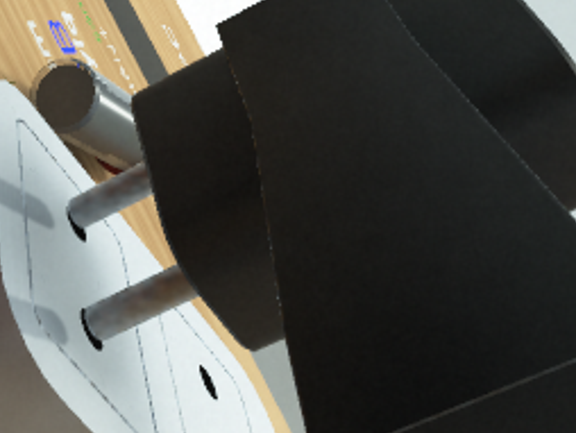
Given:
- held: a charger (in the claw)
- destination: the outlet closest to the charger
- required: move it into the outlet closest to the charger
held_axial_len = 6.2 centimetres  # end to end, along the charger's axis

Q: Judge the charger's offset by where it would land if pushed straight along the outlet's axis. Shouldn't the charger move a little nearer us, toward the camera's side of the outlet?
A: No
